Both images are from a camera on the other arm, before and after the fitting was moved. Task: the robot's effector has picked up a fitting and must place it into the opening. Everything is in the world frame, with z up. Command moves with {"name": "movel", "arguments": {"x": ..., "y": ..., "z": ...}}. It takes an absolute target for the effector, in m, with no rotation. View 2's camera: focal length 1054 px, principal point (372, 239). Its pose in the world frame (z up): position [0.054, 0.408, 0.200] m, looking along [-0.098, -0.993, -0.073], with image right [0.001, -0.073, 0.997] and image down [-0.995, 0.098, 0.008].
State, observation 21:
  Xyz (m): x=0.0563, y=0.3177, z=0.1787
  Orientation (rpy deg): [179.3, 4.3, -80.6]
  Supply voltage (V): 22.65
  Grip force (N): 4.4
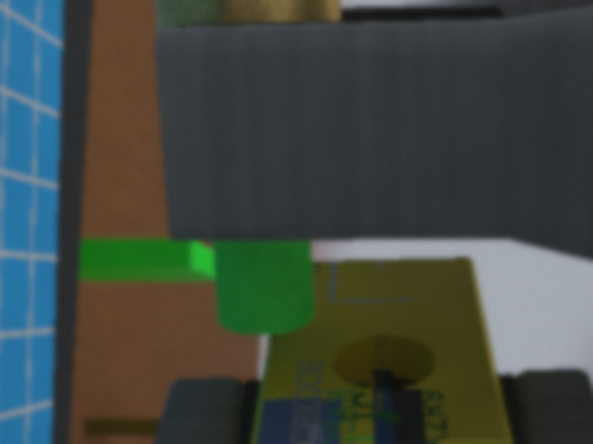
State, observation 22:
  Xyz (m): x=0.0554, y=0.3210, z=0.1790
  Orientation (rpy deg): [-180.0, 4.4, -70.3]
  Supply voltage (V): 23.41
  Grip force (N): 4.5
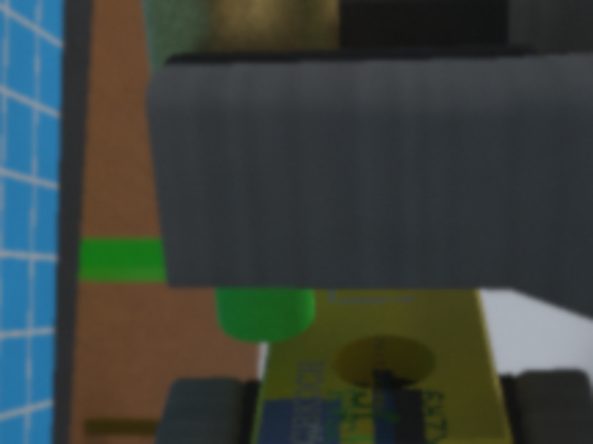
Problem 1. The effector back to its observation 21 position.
{"name": "movel", "arguments": {"x": 0.0563, "y": 0.3177, "z": 0.1787}}
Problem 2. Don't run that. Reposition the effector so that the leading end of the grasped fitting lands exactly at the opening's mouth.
{"name": "movel", "arguments": {"x": 0.0520, "y": 0.3221, "z": 0.1897}}
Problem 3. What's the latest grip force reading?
4.5 N
